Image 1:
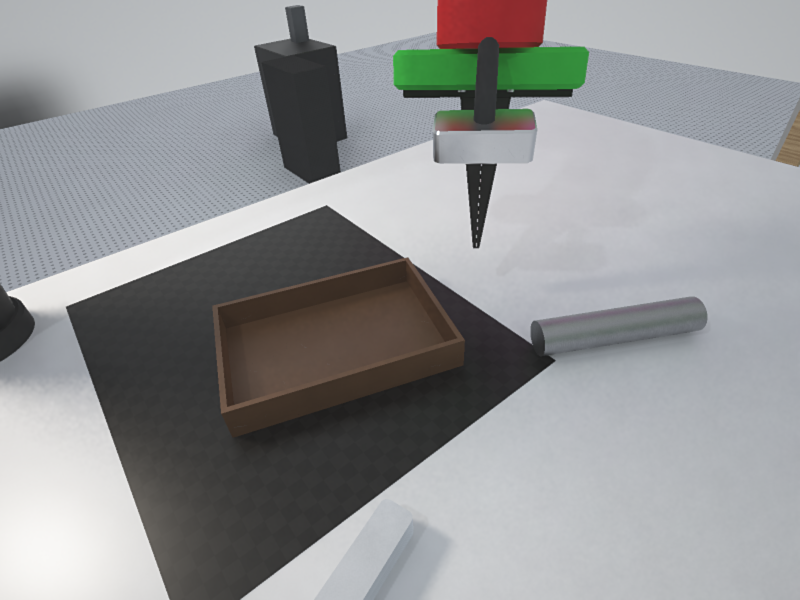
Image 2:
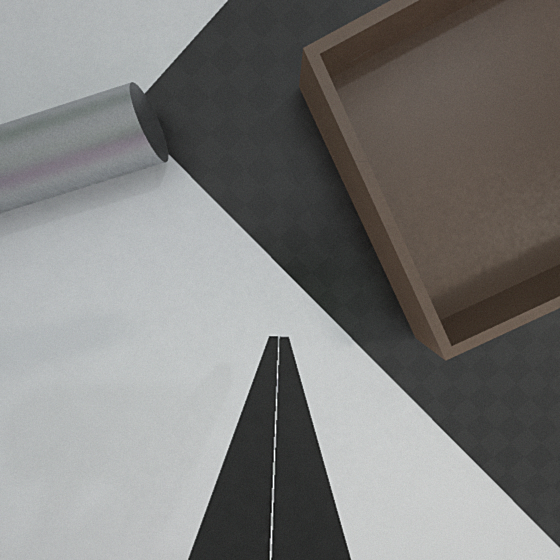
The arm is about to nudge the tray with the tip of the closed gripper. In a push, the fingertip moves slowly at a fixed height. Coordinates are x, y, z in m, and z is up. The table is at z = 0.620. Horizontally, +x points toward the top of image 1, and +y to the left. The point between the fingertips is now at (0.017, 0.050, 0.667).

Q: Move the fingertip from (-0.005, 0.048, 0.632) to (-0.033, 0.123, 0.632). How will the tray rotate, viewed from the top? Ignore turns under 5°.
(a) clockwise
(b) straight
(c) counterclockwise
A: b
